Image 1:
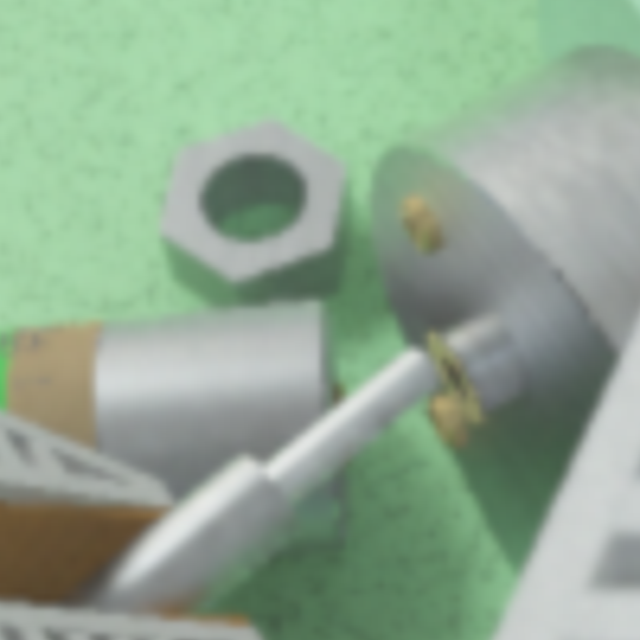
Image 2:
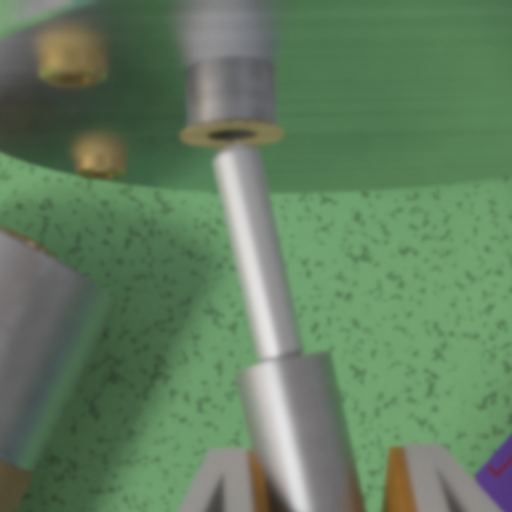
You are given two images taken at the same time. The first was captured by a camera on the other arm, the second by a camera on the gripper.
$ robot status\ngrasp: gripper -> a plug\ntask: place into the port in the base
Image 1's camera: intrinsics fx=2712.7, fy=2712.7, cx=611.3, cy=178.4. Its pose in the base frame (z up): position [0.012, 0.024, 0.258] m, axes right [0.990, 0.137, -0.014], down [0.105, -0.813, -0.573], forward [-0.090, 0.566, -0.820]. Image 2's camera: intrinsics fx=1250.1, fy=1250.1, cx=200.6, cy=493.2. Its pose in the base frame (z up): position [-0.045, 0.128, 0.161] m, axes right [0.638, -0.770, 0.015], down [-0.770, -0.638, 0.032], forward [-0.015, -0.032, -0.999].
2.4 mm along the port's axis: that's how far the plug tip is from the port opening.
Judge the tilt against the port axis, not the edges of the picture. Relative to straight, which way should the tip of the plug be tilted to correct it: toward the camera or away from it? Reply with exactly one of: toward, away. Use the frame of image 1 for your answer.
toward

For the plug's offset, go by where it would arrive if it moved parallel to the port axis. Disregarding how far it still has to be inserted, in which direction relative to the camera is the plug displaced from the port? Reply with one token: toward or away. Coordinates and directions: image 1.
toward

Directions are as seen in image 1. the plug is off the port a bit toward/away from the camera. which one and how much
toward, 4.0 mm

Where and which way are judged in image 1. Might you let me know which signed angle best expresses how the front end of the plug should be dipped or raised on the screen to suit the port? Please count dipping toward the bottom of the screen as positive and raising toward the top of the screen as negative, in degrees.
+10°
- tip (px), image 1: [428, 364]
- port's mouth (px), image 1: [454, 378]
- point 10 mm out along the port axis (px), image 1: [356, 433]
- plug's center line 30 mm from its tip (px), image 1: [157, 586]
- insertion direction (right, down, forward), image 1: [0.84, -0.46, 0.30]
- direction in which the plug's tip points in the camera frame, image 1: [0.71, -0.58, 0.40]
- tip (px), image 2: [234, 149]
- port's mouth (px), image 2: [232, 134]
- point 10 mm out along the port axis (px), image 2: [234, 251]
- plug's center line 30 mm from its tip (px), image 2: [314, 503]
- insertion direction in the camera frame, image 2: [-0.02, -1.00, -0.03]
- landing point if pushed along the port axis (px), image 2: [233, 120]
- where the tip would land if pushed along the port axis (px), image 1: [451, 351]

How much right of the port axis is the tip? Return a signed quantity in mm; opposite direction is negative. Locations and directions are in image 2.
0.2
